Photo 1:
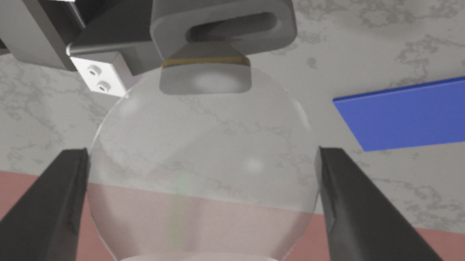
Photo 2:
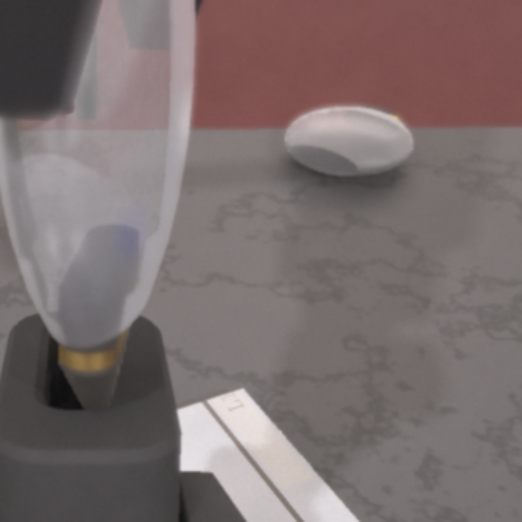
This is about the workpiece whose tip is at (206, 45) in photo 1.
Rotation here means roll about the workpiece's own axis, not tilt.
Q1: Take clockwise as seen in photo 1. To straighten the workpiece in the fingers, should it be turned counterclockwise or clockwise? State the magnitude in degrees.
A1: 5 degrees clockwise
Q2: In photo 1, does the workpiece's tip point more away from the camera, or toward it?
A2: Away
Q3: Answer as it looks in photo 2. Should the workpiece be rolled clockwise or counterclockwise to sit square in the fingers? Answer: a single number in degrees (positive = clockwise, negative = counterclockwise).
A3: 5
